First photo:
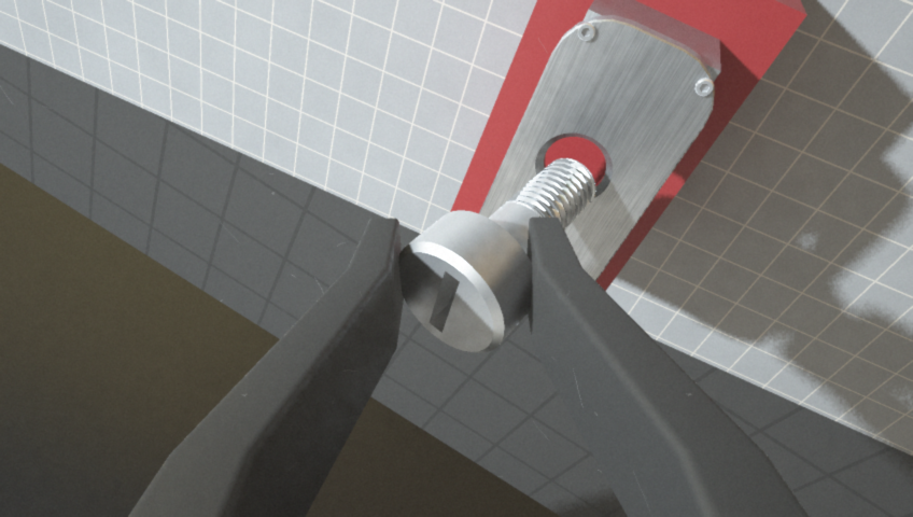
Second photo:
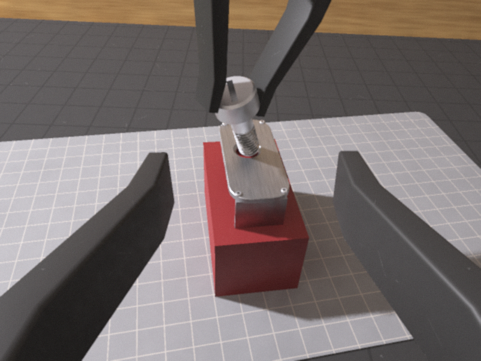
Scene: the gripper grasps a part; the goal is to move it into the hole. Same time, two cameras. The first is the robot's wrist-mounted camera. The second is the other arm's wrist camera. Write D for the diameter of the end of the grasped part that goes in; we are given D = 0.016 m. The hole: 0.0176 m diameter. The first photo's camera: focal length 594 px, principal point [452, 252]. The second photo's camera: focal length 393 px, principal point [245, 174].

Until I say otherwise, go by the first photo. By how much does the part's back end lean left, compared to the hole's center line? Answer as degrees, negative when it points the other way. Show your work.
Leading end at [571, 182]
50 mm back along its center line: [464, 283]
If it were straight, that would be at [530, 292]
The difference has a component of 66.4 px left
At about 4.5 px/mm, that's 66.4 / 4.5 = 14.8 mm
Its back end leans asin(14.8 / 50) = 17° that way, so its leading end points right
=> 17
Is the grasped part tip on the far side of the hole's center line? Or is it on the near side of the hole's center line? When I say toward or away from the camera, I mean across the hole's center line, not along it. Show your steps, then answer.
The first photo: leading end at [571, 182], hole at [573, 168]
The second photo: leading end at [249, 148], hole at [247, 149]
Let g be the gap along the axis, d the offset away from the first photo's camera, and s the offset to the right in the first photo
s ≈ 0.9 mm
In the first photo it looks 3.7 mm out along the axis: 0.48 g + 0.88 d = 3.7
In the second photo it looks 0.6 mm out along the axis: 0.8 g - 0.57 d + 0.19 s = 0.6
Solving: g = 2.5 mm, d = 2.8 mm
=> Far side
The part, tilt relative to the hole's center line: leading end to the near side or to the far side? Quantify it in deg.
Near side, 8°
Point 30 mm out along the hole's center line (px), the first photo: [551, 225]
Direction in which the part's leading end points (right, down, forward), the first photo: [0.61, -0.54, 0.58]
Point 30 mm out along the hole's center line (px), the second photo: [249, 115]
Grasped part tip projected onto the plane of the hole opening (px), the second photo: [249, 151]
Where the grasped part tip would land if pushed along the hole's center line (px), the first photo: [572, 178]
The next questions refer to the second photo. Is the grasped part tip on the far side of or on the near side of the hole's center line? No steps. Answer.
Near side
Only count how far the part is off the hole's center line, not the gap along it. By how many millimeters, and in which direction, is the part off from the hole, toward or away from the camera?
2.4 mm toward the camera
